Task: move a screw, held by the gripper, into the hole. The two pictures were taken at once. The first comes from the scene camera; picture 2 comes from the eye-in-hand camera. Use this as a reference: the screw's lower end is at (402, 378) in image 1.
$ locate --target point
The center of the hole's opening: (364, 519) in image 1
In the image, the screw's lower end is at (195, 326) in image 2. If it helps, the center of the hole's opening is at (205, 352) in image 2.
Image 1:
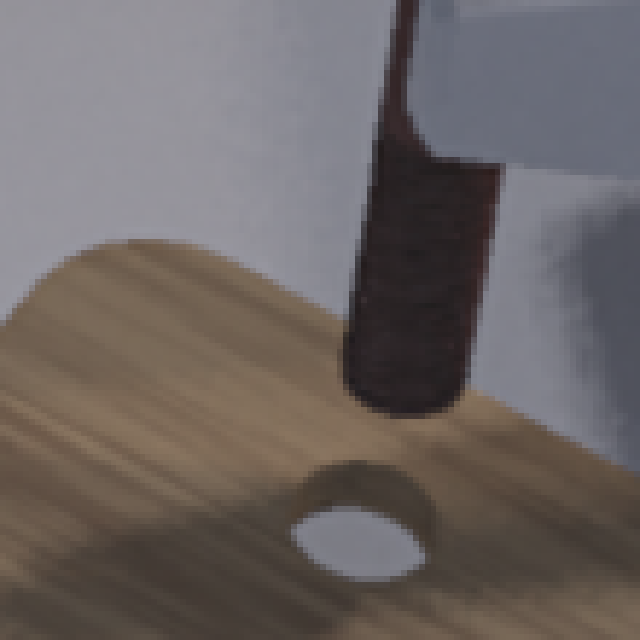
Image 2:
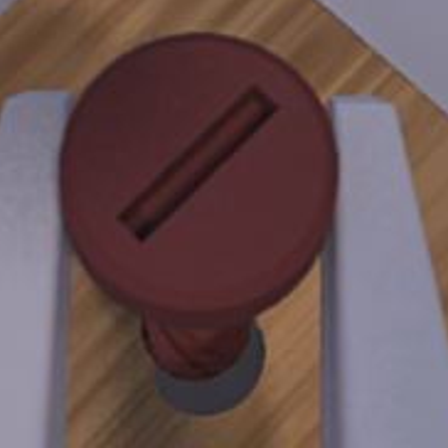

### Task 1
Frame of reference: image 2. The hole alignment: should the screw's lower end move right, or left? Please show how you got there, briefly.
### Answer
Tip at (195, 326), hole at (205, 352)
Gap along the axis ≈ 12.6 mm
Pushed straight in, it lands at (214, 361)
Its miss has a component of 9.6 px right
Scale that way ≈ 12.75 px/mm
Offset = 9.6 / 12.75 = 0.8 mm
Answer: left

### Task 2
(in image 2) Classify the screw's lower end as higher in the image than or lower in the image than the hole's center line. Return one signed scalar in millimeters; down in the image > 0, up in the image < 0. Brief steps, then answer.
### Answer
Tip at (195, 326), hole at (205, 352)
Gap along the axis ≈ 12.6 mm
Pushed straight in, it lands at (214, 361)
Its miss has a component of 9.3 px down in the image
Scale that way ≈ 13.23 px/mm
Offset = 9.3 / 13.23 = 0.7 mm
Answer: +0.7

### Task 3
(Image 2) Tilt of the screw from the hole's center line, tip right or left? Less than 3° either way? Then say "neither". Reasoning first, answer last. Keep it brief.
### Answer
Tip at (195, 326)
30 mm back along its center line: (198, 215)
If it were straight, that would be at (135, 216)
The difference has a component of 62.2 px right
At about 17.02 px/mm, that's 62.2 / 17.02 = 3.7 mm
Its upper end leans asin(3.7 / 30) = 7° that way, so its tip points left
Answer: left

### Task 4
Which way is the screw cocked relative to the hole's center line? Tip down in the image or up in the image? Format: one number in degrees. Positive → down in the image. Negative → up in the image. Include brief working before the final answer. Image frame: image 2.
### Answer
Tip at (195, 326)
30 mm back along its center line: (198, 215)
If it were straight, that would be at (135, 216)
The difference has a component of 0.3 px up in the image
At about 17.08 px/mm, that's 0.3 / 17.08 = 0.0 mm
Its upper end leans asin(0.0 / 30) = 0° that way
Answer: 0
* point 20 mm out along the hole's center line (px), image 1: (413, 308)
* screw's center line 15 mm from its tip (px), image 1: (434, 189)
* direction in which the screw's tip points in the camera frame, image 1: [-0.02, 0.63, 0.77]
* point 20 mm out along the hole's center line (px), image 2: (172, 293)
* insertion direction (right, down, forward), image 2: [0.08, 0.48, 0.87]
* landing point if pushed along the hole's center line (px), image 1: (372, 508)

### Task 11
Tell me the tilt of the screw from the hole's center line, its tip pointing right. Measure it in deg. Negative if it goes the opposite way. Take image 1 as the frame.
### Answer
+3

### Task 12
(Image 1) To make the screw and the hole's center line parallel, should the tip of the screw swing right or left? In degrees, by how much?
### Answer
left, 3°
